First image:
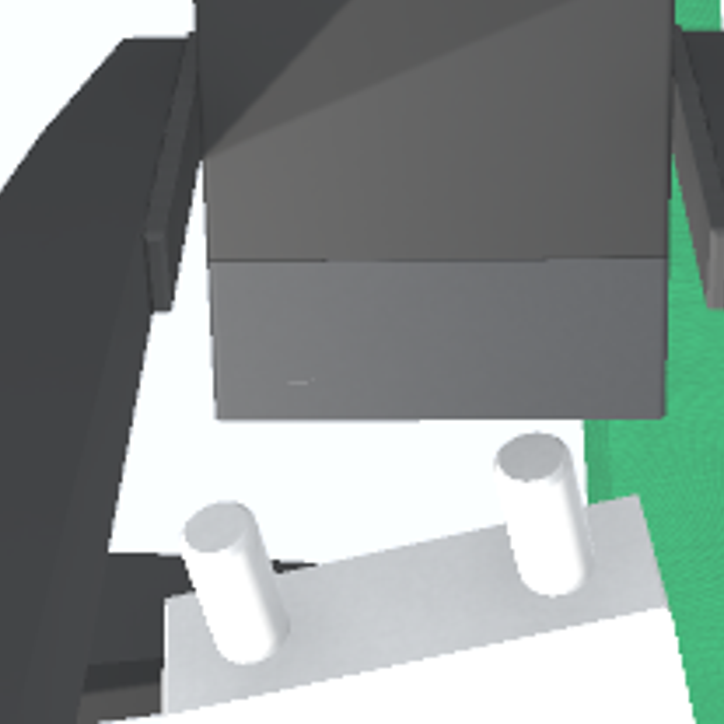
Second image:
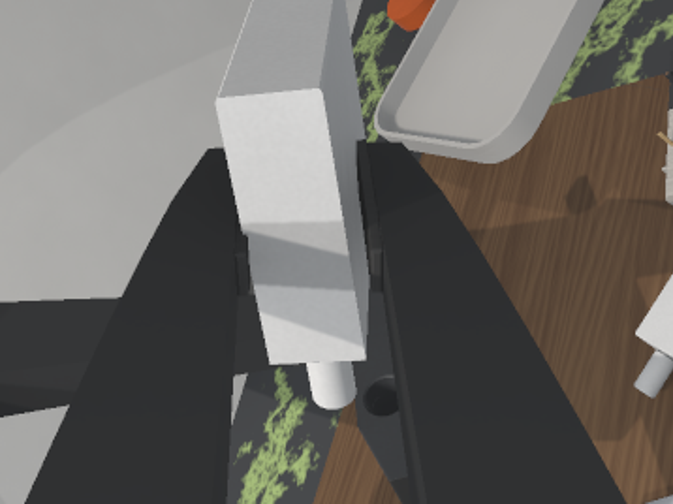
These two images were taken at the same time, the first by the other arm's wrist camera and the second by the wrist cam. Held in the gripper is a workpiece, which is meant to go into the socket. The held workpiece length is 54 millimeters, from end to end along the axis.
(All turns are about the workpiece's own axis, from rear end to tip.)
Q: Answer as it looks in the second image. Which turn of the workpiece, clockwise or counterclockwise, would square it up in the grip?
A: Counterclockwise
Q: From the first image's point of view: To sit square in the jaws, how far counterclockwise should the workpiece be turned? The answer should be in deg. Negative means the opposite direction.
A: -6
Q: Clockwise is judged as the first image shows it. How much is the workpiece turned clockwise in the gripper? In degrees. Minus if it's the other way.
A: -6
